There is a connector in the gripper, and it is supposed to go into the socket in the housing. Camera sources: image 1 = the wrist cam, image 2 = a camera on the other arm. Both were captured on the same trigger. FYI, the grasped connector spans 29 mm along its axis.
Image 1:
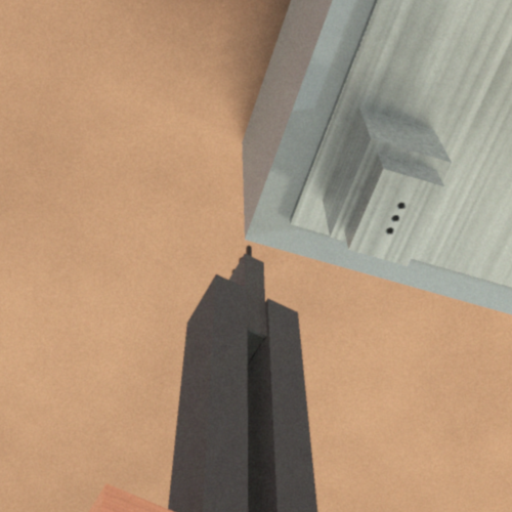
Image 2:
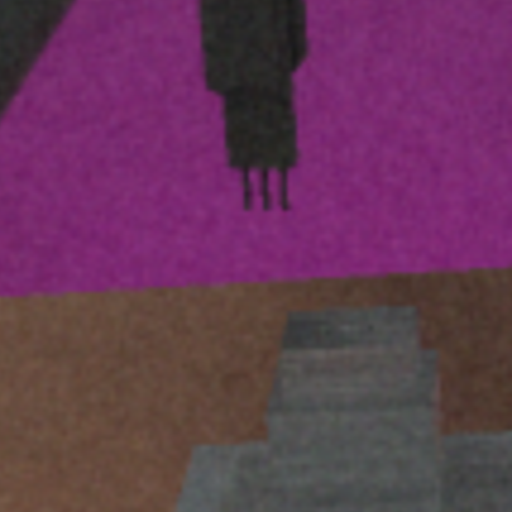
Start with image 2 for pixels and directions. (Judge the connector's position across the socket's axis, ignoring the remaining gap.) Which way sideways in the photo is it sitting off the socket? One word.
left
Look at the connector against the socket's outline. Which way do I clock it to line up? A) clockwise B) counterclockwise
B
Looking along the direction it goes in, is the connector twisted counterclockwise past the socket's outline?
No.
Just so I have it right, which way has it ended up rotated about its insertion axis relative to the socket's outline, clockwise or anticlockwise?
Clockwise
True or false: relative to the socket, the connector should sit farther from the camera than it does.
False
